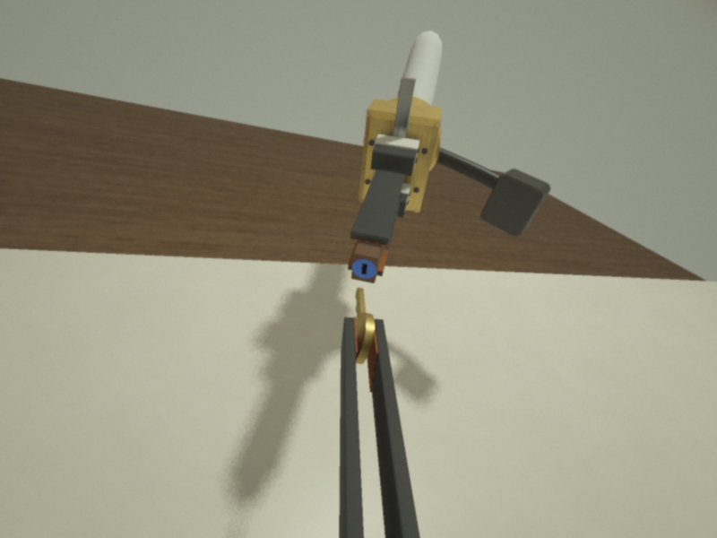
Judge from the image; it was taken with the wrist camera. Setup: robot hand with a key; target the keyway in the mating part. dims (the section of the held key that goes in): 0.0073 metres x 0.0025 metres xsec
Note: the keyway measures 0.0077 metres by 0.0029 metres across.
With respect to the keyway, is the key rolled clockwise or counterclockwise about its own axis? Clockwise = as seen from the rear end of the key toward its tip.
clockwise
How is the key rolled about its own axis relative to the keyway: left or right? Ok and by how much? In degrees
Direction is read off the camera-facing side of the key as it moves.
12° right
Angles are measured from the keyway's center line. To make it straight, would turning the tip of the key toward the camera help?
Yes
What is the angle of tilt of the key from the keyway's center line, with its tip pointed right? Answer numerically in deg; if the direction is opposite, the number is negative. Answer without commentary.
-11
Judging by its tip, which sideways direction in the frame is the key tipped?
Left
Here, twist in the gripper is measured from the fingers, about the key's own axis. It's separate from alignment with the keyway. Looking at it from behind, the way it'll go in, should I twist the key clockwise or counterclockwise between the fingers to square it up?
counterclockwise
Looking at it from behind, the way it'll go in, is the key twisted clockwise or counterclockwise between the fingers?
clockwise
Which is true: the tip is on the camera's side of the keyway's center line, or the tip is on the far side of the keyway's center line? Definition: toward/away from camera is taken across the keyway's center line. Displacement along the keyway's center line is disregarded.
far side
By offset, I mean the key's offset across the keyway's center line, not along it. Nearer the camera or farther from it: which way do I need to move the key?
Nearer the camera.
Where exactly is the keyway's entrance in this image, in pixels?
[364, 269]
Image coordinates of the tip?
[358, 290]
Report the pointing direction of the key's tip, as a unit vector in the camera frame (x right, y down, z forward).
[-0.03, -0.49, 0.87]
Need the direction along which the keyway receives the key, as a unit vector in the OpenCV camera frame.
[0.22, -0.63, 0.74]
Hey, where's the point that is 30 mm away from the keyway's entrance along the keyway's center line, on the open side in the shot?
[351, 309]
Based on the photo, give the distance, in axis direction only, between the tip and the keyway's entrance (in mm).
12.7
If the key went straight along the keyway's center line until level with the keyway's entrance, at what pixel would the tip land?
[363, 274]
